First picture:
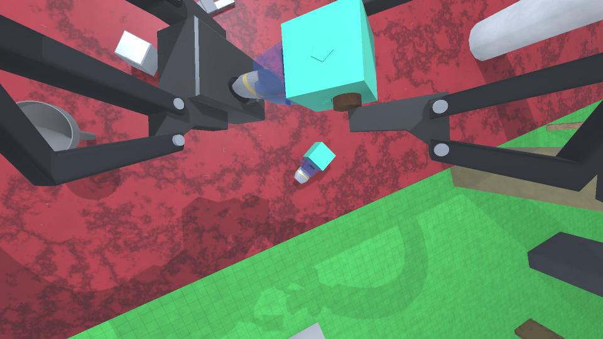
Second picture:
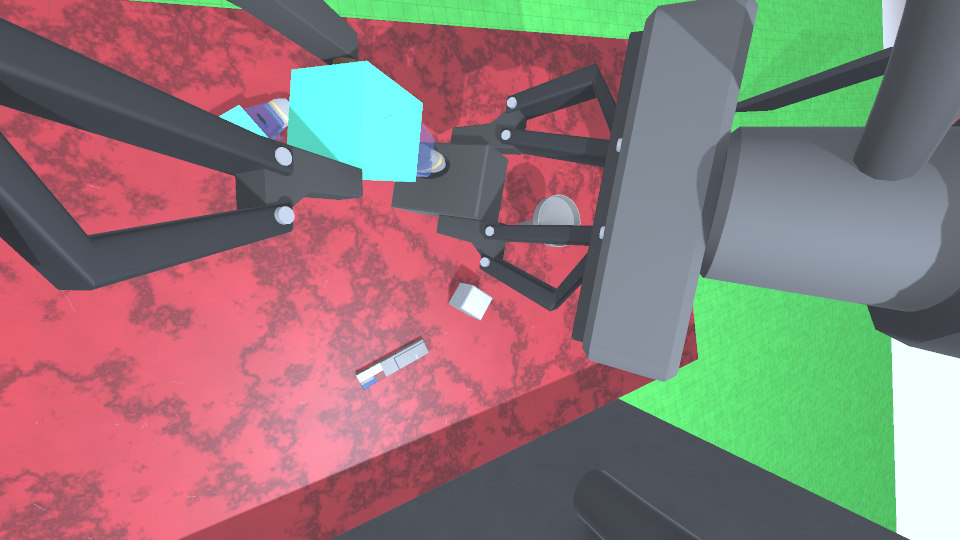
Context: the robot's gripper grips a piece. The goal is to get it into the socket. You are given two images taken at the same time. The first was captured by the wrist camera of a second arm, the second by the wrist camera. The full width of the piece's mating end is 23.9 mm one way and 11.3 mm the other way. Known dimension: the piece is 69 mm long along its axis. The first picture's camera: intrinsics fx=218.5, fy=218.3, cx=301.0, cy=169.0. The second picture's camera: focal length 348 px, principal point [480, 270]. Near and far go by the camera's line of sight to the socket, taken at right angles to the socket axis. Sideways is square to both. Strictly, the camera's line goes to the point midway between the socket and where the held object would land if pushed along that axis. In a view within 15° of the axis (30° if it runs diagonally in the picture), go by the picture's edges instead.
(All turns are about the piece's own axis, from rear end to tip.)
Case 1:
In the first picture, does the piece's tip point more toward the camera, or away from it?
away

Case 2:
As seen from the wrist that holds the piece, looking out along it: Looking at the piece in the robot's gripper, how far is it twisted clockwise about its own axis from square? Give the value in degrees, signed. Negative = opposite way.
9
